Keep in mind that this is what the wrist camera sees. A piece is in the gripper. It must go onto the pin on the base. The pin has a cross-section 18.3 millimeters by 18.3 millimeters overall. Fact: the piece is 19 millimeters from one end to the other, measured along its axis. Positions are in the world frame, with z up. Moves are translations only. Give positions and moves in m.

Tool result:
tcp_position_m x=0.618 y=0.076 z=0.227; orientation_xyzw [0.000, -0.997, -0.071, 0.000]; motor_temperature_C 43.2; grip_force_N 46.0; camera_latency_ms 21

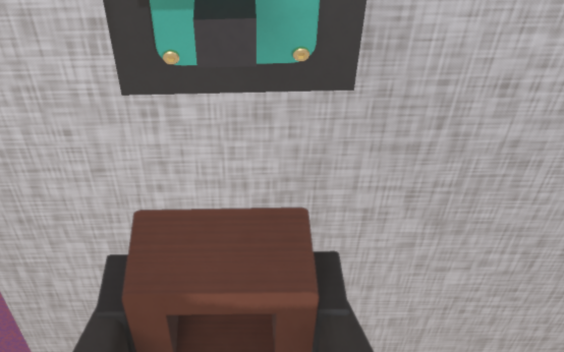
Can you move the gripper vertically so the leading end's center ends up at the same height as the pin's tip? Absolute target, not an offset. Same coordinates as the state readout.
x=0.618 y=0.076 z=0.155
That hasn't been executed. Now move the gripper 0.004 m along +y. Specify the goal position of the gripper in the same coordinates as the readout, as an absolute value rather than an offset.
x=0.618 y=0.080 z=0.227
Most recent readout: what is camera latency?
21 ms
